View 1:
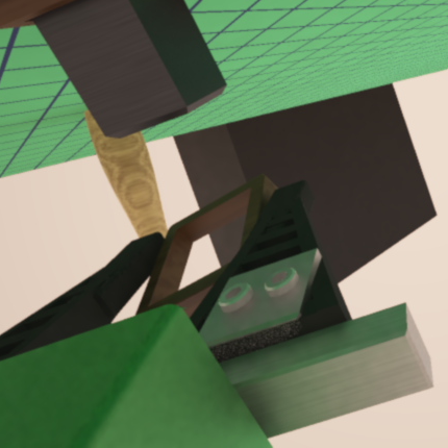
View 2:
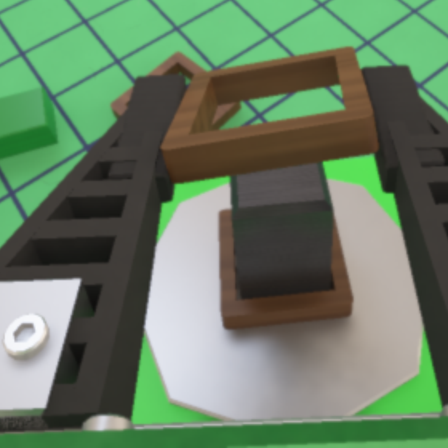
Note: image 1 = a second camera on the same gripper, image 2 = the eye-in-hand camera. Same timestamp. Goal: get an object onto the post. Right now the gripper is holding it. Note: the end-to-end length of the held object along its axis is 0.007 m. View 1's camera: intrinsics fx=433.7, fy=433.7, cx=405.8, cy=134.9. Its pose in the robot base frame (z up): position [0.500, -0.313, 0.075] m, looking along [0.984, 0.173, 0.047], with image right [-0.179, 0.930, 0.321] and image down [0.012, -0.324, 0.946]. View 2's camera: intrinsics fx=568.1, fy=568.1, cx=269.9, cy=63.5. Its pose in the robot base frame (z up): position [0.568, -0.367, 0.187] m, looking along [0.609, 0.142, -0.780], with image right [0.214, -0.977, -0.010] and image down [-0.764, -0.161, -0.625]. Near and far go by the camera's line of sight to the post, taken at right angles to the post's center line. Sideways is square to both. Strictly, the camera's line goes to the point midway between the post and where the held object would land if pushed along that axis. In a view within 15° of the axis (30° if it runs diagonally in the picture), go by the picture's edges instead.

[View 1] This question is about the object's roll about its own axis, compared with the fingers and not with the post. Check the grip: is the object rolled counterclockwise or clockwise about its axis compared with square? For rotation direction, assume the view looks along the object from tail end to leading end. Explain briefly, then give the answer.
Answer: Across its leading end, its midline runs from (151, 271) to (258, 211)
Square in the fingers, that would run from (152, 268) to (258, 214)
So it's rolled about 3° clockwise
Answer: Clockwise
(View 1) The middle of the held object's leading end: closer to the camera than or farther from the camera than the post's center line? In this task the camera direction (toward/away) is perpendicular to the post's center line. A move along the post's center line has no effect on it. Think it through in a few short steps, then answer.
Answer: View 1: leading end at (204, 242), post at (174, 114)
View 2: leading end at (276, 123), post at (277, 171)
Let g be the gap along the axis, d the offset away from view 1's camera, and s the offset to the right in view 1
s ≈ -9.7 mm
In view 1 it looks 34.5 mm out along the axis: 1.0 g - 0.07 d = 34.5
In view 2 it looks 9.5 mm out along the axis: 0.69 g + 0.62 d + 0.38 s = 9.5
Solving: g = 33.4 mm, d = -15.9 mm
Answer: Closer
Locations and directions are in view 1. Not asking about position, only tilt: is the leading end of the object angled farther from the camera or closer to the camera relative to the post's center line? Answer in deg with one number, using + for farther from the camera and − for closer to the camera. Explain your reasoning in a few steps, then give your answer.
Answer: Leading end at (204, 242)
10 mm back along its center line: (228, 261)
If it were straight, that would be at (221, 270)
The difference has a component of 2.1 px farther from the camera
At about 1.35 px/mm, that's 2.1 / 1.35 = 1.6 mm
Its tail end leans asin(1.6 / 10) = 9° that way, so its leading end points closer to the camera
Answer: -9
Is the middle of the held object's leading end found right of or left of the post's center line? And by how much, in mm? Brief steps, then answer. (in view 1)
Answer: Leading end at (204, 242), post at (174, 114)
Gap along the axis ≈ 33.4 mm
Pushed straight on, it lands at (140, 134)
Its miss has a component of 39.8 px left
Scale that way ≈ 4.1 px/mm
Offset = 39.8 / 4.1 = 9.7 mm
Answer: Left, 9.7 mm
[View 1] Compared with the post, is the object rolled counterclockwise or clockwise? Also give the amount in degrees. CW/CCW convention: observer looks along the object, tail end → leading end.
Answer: Clockwise, 6°
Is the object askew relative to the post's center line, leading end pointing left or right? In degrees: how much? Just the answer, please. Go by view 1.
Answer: Left, 16°
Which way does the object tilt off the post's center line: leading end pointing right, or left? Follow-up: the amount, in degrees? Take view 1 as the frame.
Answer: Left, 16°
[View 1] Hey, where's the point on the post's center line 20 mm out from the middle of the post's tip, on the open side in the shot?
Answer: (207, 173)
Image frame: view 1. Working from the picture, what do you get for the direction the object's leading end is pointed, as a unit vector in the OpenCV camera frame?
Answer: [-0.46, -0.70, -0.54]
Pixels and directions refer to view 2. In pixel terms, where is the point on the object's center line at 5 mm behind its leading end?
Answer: (271, 100)
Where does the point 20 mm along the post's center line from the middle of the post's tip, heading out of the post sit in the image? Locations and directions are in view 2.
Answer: (275, 113)
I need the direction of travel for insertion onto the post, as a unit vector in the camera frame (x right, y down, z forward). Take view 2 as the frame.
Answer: [0.04, 0.81, 0.59]
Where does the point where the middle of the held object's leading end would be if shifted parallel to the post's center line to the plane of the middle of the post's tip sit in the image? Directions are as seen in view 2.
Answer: (280, 229)
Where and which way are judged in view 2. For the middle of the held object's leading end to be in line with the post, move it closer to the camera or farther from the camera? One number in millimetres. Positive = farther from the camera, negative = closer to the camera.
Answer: 18.4
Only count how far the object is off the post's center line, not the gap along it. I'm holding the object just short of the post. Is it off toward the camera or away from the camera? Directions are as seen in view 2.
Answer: It's off toward the camera.
